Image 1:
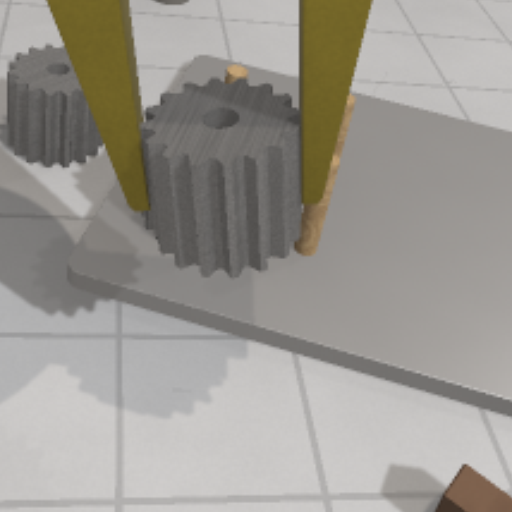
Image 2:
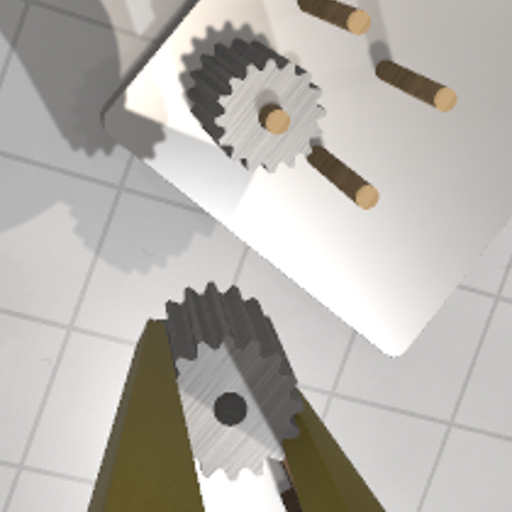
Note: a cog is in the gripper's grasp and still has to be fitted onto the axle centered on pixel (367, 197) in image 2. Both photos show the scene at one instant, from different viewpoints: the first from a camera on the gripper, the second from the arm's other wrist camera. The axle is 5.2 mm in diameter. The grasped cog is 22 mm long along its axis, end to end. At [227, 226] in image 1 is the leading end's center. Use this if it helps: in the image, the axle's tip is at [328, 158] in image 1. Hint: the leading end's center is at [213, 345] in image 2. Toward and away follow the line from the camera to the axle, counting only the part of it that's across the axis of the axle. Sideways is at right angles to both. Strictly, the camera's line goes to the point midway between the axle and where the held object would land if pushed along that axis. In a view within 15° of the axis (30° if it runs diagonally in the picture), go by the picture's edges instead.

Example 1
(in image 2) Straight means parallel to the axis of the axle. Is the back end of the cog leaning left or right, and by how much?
Left, 5°
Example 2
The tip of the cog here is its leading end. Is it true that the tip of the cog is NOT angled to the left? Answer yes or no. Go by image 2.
yes
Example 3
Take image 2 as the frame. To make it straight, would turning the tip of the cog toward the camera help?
Yes
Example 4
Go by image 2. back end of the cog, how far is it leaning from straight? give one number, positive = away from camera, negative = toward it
-10°
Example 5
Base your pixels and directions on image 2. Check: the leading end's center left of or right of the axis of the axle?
left
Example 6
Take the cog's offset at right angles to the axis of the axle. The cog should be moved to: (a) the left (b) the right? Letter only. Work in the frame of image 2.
b
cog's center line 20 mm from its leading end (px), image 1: [221, 127]
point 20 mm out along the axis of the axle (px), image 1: [348, 78]
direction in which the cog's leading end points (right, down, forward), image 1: [0.05, 0.83, 0.56]
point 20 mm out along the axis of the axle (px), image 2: [418, 239]
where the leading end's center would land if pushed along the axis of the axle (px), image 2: [198, 317]
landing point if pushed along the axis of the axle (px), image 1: [219, 269]
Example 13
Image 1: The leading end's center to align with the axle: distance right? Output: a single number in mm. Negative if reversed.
15
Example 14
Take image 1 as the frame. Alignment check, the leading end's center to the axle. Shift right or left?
right
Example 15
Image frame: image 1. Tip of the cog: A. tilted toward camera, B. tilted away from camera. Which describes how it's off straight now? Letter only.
B
